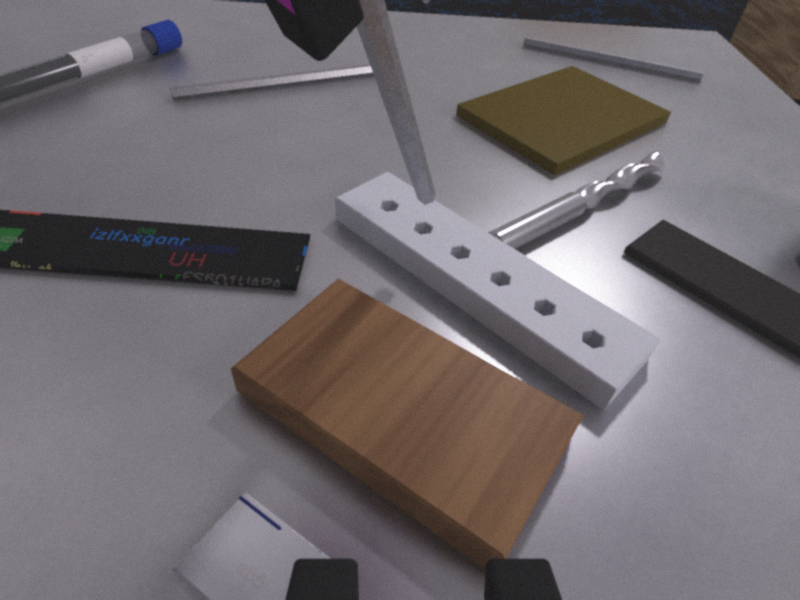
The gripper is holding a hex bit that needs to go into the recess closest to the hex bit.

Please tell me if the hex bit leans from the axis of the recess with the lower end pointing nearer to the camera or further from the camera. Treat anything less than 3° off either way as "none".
Further

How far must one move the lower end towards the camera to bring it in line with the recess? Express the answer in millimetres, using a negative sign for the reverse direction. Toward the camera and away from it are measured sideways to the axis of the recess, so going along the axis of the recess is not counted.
-1

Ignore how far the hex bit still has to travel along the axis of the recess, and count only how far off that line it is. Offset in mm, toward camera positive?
1 mm

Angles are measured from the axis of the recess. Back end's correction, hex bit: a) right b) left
a

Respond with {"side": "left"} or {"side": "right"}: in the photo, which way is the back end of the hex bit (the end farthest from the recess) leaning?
{"side": "left"}
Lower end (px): (426, 196)
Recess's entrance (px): (423, 227)
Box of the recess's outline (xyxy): [413, 221, 432, 233]
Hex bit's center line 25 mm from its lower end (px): (412, 150)
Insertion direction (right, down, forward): [-0.06, 0.70, 0.72]
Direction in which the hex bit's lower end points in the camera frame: [0.17, 0.21, 0.96]

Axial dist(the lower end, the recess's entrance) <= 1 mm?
No
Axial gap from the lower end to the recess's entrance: 11 mm
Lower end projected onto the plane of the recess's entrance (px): (422, 230)
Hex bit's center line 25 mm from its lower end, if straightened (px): (437, 102)
